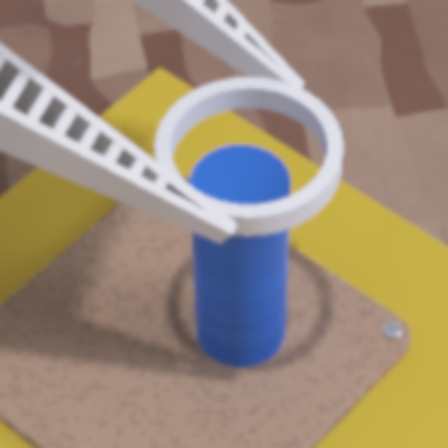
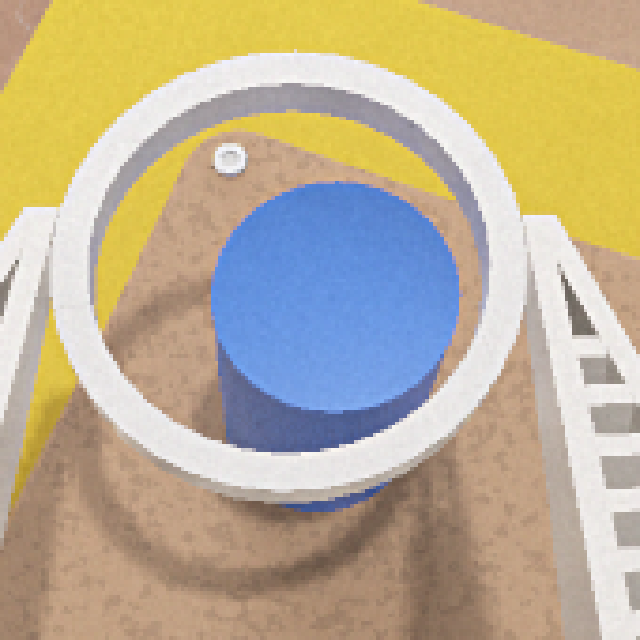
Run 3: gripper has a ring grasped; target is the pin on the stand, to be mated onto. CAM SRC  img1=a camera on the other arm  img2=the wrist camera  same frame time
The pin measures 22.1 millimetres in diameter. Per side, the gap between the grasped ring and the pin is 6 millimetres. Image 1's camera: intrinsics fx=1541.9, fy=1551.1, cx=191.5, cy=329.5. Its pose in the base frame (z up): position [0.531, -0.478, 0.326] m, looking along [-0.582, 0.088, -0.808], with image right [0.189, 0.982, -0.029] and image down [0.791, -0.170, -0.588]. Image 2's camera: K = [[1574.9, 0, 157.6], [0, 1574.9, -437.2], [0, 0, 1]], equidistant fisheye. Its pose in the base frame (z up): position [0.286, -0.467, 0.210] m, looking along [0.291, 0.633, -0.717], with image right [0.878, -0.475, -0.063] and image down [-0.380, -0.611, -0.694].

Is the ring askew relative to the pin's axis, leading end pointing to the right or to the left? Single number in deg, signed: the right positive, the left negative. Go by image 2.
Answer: 0.0

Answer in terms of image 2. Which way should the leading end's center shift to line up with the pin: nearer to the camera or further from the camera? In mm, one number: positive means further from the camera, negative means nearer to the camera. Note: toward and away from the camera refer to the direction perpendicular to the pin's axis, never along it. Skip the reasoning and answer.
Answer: -0.3
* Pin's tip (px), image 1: (239, 182)
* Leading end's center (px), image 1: (248, 164)
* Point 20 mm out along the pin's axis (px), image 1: (239, 117)
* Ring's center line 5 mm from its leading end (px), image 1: (248, 149)
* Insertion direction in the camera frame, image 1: [0.03, 0.59, 0.81]
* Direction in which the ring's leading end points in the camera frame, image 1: [0.03, 0.59, 0.81]
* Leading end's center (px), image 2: (288, 283)
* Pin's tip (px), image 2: (335, 294)
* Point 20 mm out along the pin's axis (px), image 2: (345, 218)
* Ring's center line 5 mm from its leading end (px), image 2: (289, 266)
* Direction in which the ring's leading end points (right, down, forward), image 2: [0.06, 0.69, 0.72]
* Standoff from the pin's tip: 1.4 mm
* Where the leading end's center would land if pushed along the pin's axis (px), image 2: (288, 288)
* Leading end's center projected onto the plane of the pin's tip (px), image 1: (248, 169)
